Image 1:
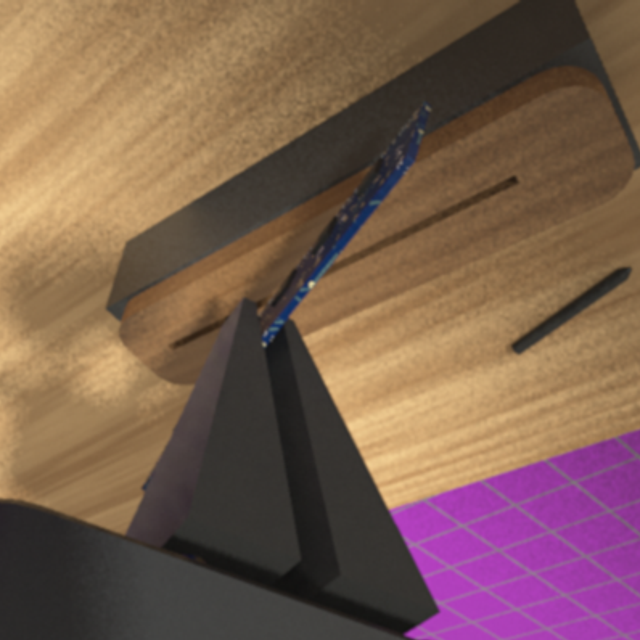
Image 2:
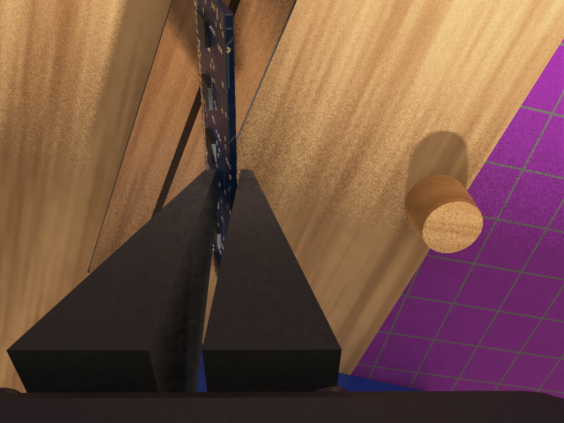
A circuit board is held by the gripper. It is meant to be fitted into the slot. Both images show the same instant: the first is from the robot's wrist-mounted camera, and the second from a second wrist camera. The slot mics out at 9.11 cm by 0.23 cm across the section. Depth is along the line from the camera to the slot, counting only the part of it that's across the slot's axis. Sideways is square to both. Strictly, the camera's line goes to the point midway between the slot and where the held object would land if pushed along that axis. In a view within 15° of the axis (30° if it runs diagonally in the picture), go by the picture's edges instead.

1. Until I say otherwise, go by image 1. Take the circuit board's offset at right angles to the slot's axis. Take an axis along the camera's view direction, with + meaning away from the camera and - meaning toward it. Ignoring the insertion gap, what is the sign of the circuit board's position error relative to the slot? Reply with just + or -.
-
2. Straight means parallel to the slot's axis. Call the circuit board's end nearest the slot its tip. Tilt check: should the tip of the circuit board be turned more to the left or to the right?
left
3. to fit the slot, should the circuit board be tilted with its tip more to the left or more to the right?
left
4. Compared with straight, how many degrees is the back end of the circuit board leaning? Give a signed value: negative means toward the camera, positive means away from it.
-15.0°
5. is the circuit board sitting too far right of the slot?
no
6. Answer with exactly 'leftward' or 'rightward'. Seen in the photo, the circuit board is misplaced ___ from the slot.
leftward
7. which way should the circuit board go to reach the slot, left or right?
right
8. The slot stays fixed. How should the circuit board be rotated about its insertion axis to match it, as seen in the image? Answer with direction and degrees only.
clockwise 23.6 degrees
